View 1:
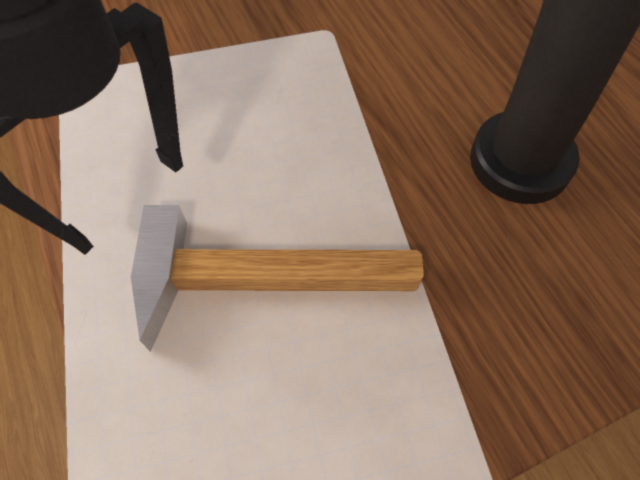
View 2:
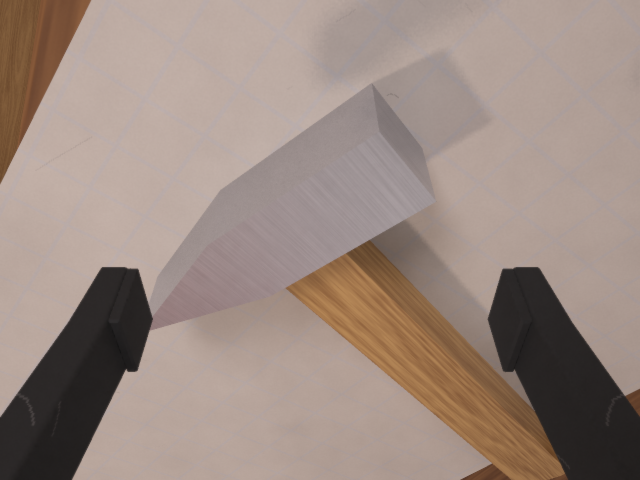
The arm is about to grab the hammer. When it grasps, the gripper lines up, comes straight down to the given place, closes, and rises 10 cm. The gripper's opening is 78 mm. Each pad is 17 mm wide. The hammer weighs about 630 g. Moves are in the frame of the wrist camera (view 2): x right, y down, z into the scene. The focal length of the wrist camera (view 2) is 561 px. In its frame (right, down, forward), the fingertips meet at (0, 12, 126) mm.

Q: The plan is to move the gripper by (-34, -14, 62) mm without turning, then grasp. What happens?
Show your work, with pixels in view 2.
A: Open fingertips: (101, 233) and (335, 233)
Their height above the table: 14 mm
Way in: a finger hits the hammer at (342, 245).
Answer: A finger hits the hammer on the way in.
